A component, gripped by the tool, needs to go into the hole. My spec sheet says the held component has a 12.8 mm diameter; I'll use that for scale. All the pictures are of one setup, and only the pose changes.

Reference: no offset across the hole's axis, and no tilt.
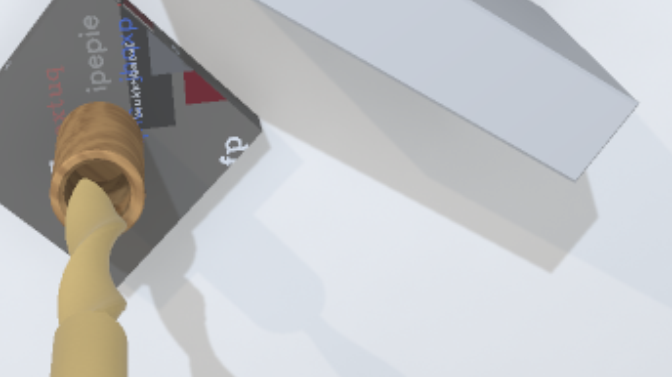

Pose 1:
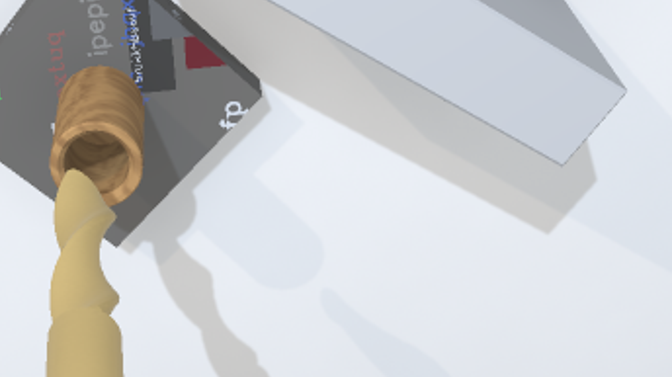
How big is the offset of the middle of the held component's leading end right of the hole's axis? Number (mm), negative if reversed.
-2

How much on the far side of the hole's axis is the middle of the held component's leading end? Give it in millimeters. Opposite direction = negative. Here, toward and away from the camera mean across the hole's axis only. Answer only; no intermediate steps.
0

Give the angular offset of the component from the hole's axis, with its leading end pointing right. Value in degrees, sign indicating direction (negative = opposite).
-2

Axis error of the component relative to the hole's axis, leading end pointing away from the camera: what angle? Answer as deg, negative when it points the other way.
4

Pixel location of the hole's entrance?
(96, 167)

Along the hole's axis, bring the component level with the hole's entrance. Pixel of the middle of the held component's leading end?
(87, 165)

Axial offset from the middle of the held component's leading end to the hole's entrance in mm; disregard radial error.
12 mm

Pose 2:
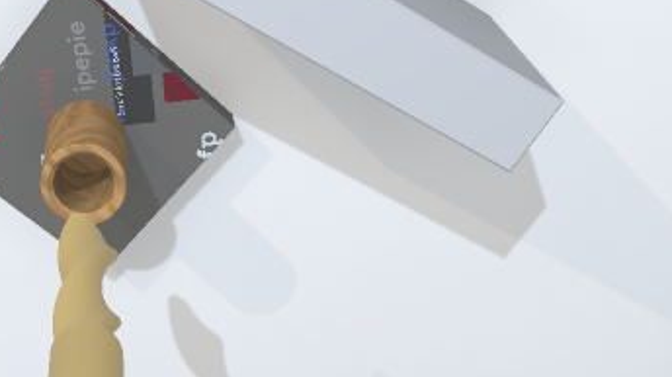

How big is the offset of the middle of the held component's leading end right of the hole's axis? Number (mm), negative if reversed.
2

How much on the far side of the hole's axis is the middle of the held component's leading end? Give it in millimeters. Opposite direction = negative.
-1

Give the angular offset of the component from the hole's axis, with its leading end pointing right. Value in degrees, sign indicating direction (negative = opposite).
-1

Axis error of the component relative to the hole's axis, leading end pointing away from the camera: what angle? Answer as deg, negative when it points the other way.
5

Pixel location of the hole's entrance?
(83, 186)

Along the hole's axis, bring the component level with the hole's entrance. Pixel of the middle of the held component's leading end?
(91, 183)

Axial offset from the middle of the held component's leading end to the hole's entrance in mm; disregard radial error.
28 mm

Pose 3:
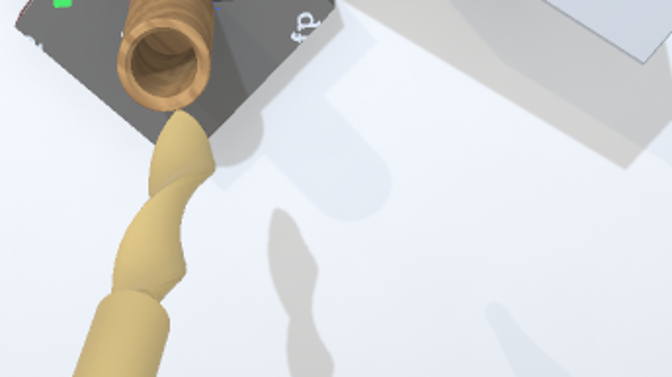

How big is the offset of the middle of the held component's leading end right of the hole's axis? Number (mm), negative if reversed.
8

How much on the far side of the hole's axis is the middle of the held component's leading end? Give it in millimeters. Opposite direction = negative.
1

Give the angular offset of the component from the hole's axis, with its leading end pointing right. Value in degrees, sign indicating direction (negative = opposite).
7

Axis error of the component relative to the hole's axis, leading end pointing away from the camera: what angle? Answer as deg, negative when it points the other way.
-7

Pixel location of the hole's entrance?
(163, 67)

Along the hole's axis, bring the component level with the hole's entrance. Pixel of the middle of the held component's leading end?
(198, 78)

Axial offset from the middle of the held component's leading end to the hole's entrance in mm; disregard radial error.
28 mm

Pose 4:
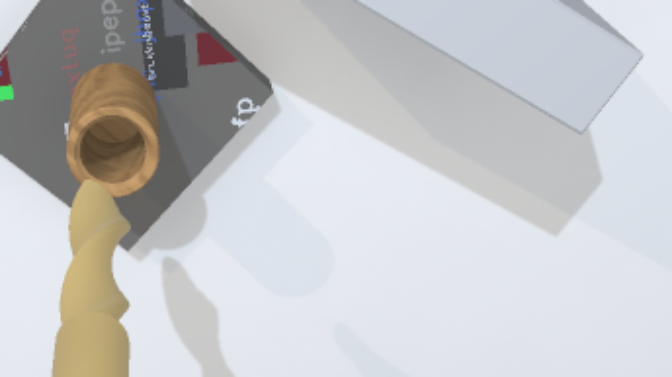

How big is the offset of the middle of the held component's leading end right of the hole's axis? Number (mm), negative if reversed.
-2

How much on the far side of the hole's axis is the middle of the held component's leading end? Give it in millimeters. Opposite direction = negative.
6

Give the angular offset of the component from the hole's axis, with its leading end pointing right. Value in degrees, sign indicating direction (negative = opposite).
1

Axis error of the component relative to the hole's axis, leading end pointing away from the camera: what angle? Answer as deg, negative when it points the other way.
0

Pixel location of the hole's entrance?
(112, 153)

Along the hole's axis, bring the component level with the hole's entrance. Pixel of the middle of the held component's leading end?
(102, 177)

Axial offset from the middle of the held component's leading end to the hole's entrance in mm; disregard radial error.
14 mm

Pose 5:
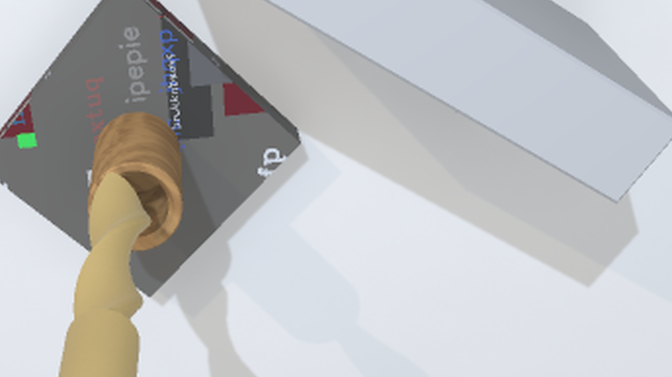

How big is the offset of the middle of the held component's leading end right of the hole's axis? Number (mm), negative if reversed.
-3

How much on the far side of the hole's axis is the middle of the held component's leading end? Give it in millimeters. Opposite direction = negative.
-4

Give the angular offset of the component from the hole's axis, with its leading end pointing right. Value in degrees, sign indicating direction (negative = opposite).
2

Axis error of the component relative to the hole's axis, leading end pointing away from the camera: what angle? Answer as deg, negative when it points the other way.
-1

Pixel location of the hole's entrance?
(135, 208)

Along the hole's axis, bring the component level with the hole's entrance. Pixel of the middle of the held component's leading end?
(123, 192)

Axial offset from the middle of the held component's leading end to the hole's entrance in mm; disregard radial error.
3 mm

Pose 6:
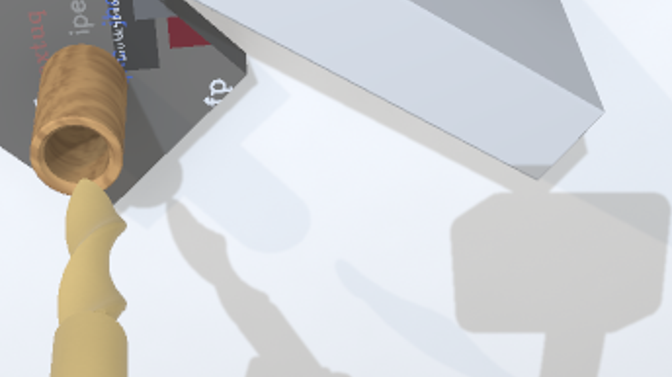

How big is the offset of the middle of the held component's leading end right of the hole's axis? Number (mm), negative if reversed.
5

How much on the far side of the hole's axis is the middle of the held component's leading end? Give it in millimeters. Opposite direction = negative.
1

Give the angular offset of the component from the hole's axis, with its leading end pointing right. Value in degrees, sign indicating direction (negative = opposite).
-1

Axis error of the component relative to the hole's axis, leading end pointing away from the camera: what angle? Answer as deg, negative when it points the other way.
13

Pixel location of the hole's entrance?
(76, 158)

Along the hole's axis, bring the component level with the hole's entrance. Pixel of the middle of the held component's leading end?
(100, 164)

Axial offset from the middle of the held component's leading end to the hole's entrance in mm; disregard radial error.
14 mm

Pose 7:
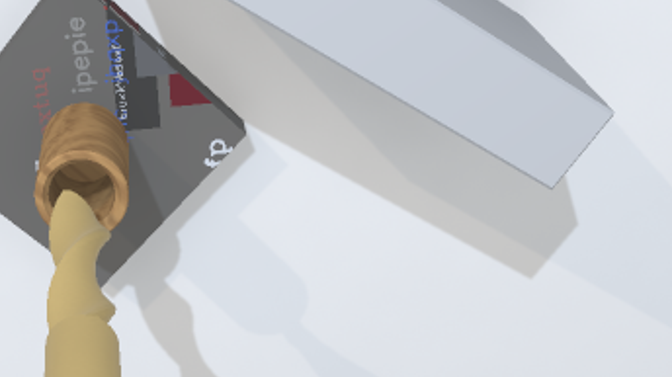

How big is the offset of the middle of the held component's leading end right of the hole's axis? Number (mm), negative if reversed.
0

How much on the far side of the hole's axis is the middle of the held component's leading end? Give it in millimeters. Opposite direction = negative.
2

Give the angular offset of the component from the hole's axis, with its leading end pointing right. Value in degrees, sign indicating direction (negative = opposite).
-2

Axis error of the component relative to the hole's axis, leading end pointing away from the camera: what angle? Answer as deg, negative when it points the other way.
2

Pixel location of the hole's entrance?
(81, 197)

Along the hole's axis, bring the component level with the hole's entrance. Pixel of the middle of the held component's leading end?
(80, 204)

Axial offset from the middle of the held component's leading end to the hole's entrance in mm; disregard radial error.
5 mm
